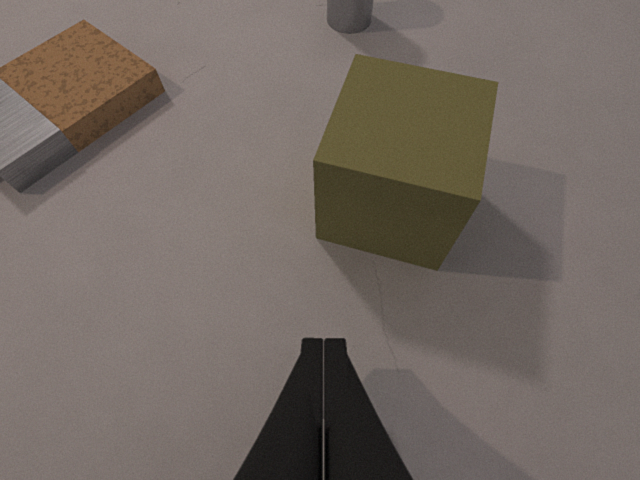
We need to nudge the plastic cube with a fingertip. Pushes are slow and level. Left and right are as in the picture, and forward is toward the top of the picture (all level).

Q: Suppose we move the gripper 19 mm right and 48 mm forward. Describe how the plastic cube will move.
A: It slides along with almost no turn.

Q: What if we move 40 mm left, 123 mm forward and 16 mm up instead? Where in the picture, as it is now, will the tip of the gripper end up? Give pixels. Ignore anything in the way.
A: [214, 16]
